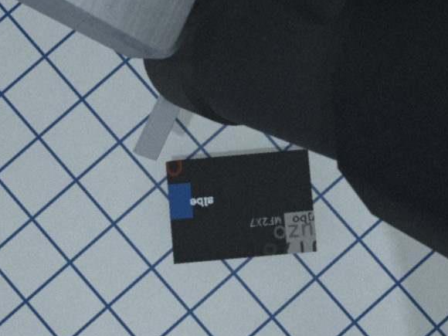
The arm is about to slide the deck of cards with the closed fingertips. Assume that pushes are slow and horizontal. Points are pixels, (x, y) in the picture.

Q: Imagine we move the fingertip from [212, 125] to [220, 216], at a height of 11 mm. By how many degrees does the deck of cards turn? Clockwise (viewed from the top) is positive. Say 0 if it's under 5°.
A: -33
